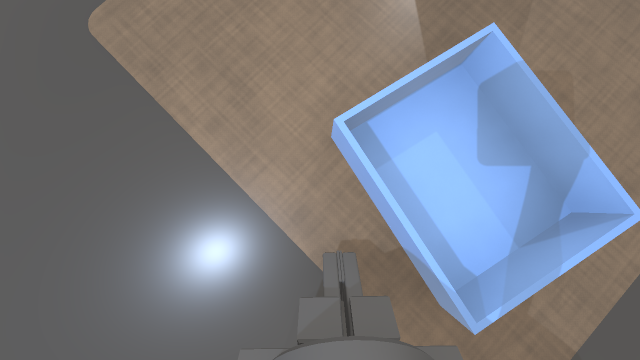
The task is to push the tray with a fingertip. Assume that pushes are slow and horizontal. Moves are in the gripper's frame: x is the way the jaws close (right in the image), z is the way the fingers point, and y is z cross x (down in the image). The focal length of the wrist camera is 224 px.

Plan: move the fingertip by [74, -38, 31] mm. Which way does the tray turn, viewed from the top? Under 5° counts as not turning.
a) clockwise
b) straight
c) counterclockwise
b

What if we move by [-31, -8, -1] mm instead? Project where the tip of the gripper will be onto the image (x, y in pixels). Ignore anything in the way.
[285, 253]

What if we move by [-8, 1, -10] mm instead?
[325, 277]
